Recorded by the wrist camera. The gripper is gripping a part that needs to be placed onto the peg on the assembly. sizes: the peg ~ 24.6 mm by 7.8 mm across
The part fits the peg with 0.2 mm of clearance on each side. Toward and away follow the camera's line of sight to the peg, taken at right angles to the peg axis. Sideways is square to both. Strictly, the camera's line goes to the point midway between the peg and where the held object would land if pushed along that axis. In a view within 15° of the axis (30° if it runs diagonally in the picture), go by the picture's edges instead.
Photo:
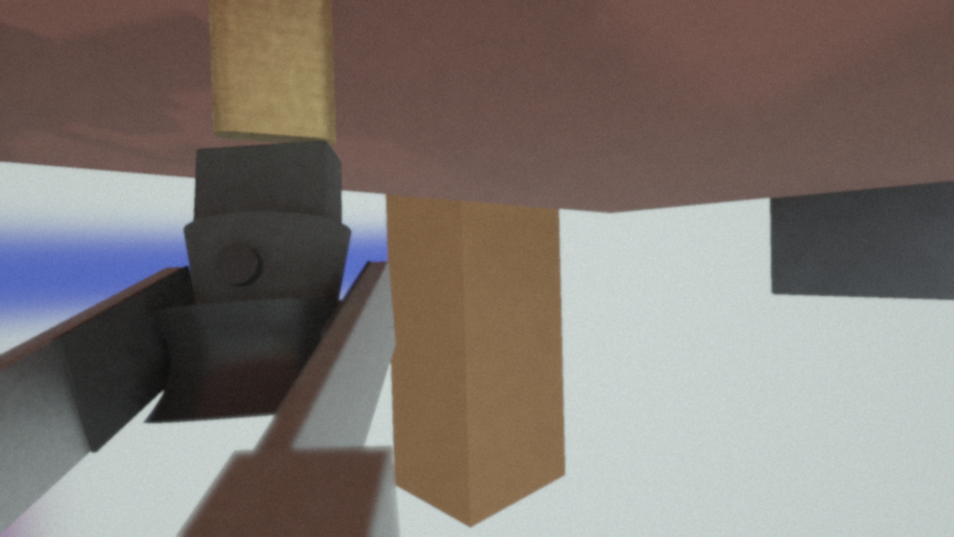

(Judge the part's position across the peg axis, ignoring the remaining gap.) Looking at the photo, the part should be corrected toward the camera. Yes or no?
Yes

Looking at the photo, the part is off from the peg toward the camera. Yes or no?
No

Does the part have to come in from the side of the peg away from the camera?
Yes

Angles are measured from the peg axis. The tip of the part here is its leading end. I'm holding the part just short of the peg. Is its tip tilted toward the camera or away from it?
Away from the camera.

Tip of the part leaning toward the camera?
No

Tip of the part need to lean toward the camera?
Yes

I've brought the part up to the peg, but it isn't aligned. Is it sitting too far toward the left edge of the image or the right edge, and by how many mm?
The left edge, 1.2 mm

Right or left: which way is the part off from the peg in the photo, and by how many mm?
Left, 1.2 mm

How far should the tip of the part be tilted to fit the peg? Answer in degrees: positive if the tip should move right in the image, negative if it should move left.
-2°

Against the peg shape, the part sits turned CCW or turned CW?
CCW
